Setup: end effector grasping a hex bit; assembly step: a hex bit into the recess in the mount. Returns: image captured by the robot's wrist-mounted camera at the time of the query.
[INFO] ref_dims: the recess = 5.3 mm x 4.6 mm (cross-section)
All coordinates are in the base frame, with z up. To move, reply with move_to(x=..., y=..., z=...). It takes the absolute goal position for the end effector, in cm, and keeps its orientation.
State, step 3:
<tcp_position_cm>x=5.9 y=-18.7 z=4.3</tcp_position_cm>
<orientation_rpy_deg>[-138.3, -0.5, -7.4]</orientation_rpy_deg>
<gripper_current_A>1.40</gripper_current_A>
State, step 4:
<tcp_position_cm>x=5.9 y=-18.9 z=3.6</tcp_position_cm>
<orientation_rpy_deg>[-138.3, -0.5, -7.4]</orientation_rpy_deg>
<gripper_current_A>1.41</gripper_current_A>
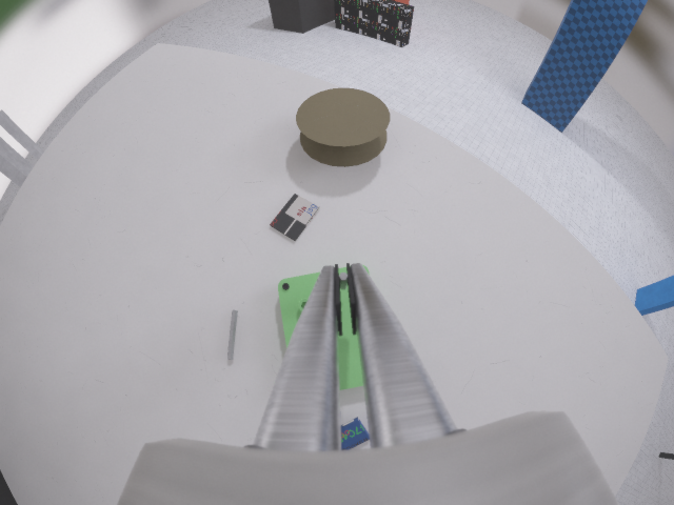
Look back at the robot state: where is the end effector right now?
x=5.9 y=-18.9 z=3.6

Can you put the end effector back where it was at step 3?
move_to(x=5.9, y=-18.7, z=4.3)

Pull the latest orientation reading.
[-138.3, -0.5, -7.4]
